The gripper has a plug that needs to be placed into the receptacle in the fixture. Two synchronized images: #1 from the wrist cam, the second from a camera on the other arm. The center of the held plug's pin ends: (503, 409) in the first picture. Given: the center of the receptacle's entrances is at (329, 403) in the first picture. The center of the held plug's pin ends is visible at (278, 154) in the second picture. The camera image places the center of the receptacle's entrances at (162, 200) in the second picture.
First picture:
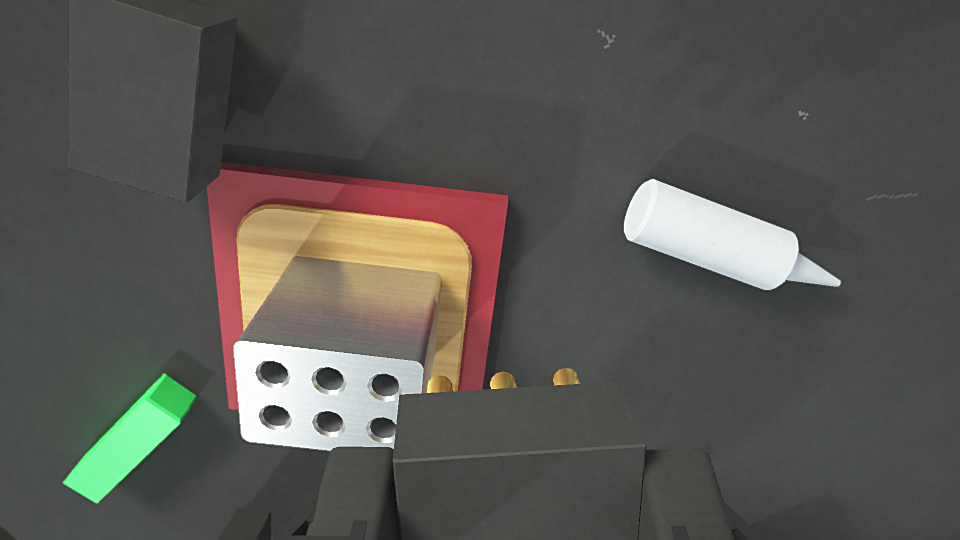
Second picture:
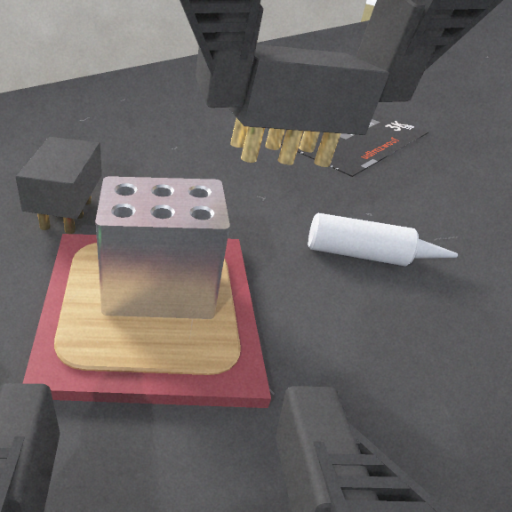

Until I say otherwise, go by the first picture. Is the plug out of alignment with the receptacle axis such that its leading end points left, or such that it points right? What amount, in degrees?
left, 5°
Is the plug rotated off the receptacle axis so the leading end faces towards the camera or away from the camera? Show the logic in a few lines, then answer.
Leading end at (503, 409)
20 mm back along its center line: (514, 478)
If it were straight, that would be at (501, 488)
The difference has a component of 11.3 px towards the camera
At about 4.45 px/mm, that's 11.3 / 4.45 = 2.5 mm
Its tail end leans asin(2.5 / 20) = 7° that way, so its leading end points away from the camera
=> away
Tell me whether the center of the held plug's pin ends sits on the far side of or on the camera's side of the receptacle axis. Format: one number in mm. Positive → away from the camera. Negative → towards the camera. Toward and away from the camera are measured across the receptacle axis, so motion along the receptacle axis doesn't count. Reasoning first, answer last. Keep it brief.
The first picture: leading end at (503, 409), receptacle at (329, 403)
The second picture: leading end at (278, 154), receptacle at (162, 200)
Let g be the gap along the axis, d the offset away from the first picture's camera, and s the offset to the right in the first picture
s ≈ 35.2 mm
In the first picture it looks -9.6 mm out along the axis: 0.67 g + 0.73 d - 0.13 s = -9.6
In the second picture it looks 16.3 mm out along the axis: 0.83 g - 0.55 d - 0.04 s = 16.3
Solving: g = 10.4 mm, d = -16.5 mm
=> -16.5
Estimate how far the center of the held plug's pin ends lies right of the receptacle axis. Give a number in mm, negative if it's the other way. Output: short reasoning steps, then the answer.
Leading end at (503, 409), receptacle at (329, 403)
Gap along the axis ≈ 10.5 mm
Pushed straight in, it lands at (504, 375)
Its miss has a component of 165.4 px right
Scale that way ≈ 4.7 px/mm
Offset = 165.4 / 4.7 = 35.2 mm
=> 35.2
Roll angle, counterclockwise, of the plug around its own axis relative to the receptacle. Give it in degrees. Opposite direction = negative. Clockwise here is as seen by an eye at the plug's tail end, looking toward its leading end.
8
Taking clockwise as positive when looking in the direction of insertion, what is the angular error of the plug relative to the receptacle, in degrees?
-8°
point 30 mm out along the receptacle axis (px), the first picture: (286, 513)
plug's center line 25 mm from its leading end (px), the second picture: (302, 72)
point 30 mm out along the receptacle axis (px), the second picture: (166, 108)
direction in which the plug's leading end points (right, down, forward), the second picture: [-0.11, 0.83, 0.55]
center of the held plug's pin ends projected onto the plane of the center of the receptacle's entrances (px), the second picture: (272, 182)
